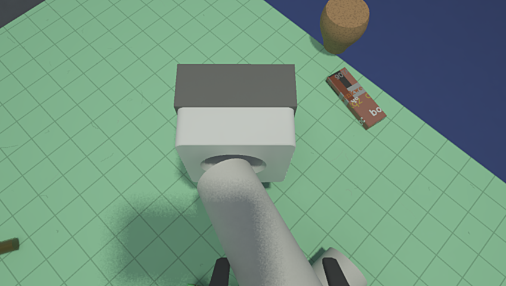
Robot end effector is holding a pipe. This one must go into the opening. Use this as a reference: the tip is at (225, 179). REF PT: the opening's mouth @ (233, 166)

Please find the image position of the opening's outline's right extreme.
(262, 166)

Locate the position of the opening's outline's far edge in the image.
(233, 174)

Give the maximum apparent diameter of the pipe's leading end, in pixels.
59

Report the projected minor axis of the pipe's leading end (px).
33

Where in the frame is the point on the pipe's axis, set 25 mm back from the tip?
(244, 217)

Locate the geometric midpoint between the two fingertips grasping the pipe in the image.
(276, 260)

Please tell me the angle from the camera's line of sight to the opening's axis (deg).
71

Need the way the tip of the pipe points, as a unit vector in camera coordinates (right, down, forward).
[-0.43, -0.67, 0.61]

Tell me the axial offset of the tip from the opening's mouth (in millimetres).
8.3

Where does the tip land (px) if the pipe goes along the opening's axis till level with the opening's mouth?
(225, 164)

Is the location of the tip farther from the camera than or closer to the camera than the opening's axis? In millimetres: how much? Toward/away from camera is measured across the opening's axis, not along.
1.8 mm closer

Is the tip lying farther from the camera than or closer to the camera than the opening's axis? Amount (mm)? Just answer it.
1.8 mm closer

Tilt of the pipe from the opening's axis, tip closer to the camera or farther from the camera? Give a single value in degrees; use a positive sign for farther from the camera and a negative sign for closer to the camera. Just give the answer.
+21

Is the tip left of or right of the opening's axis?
left

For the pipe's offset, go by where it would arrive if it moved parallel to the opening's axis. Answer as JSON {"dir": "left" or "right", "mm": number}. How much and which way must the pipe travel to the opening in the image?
{"dir": "right", "mm": 4.4}

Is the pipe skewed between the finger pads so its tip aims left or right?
left

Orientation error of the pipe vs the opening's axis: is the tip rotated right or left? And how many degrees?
23° left

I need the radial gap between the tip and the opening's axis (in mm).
4.7
